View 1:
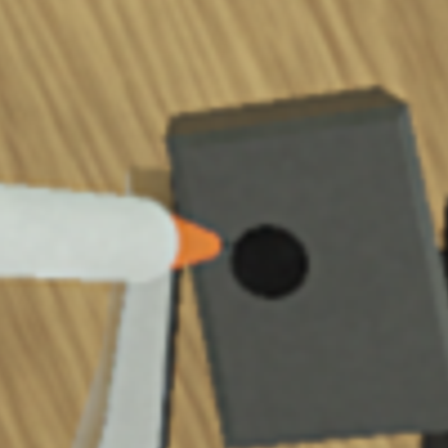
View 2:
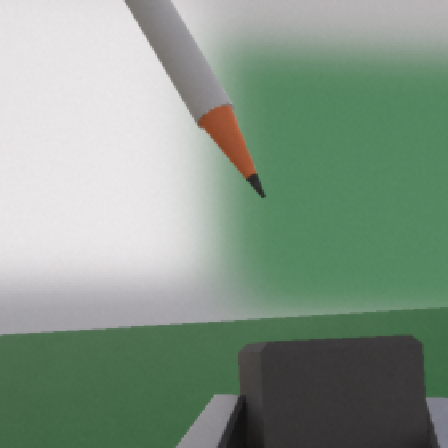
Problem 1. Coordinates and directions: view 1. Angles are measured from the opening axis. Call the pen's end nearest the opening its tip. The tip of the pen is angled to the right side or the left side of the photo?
It is angled to the right side.
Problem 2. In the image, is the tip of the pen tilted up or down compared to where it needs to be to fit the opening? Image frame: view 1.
down
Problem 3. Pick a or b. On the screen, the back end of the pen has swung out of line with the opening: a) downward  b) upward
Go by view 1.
b
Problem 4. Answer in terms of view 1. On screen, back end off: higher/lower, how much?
Higher, 7°
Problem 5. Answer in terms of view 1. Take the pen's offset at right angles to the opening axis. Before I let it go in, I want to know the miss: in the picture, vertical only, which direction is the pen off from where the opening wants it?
Up
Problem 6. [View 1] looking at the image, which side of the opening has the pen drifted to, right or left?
left
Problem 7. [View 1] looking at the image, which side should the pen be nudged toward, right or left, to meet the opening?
right
